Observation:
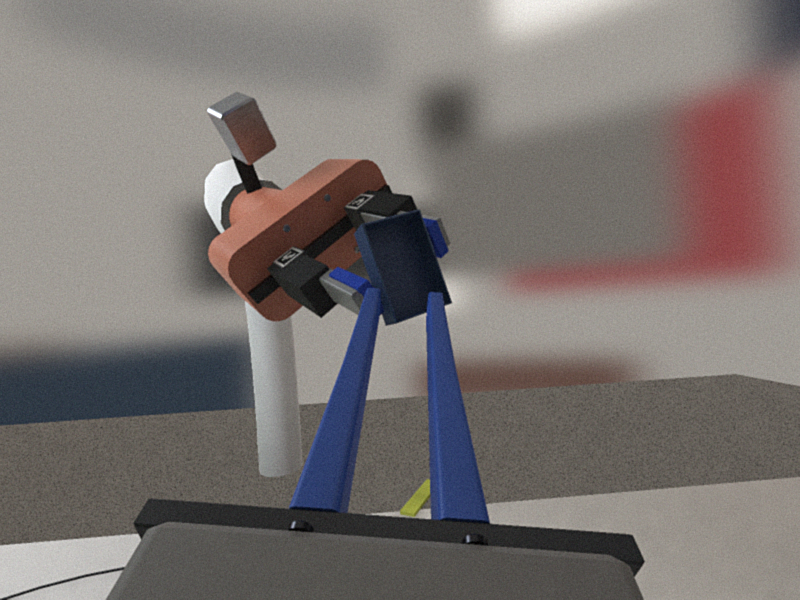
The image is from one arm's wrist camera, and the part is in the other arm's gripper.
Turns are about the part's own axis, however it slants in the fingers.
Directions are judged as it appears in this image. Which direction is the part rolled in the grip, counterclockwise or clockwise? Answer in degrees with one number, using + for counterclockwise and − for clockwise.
-23

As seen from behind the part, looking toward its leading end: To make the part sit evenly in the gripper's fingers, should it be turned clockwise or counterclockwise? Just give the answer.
Clockwise

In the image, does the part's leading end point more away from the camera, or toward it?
Toward

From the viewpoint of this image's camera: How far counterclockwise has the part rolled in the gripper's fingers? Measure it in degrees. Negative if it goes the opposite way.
-23
